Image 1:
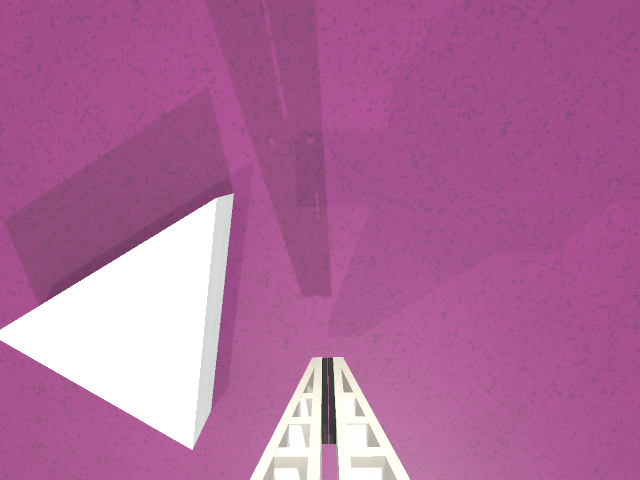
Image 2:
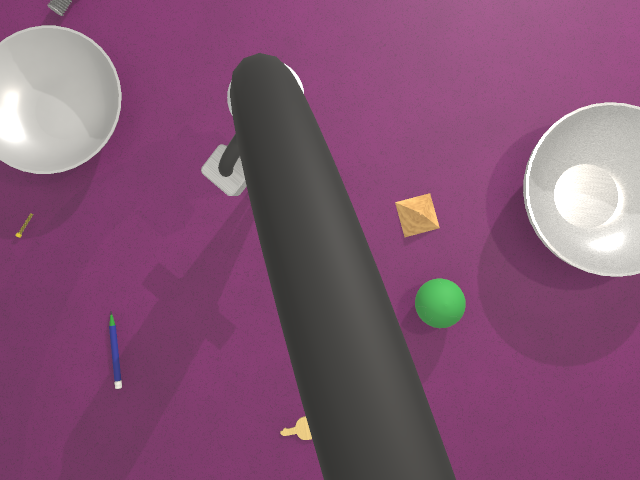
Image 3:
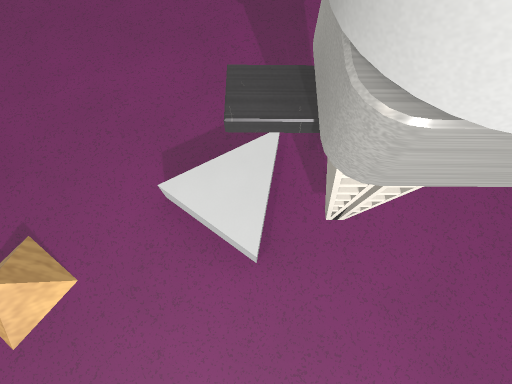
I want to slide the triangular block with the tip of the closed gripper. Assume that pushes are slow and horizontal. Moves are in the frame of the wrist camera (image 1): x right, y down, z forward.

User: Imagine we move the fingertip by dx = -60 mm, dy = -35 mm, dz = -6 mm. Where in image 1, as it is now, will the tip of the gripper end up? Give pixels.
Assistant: (134, 260)

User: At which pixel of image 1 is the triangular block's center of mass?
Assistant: (147, 320)

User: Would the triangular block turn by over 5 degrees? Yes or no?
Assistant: Yes
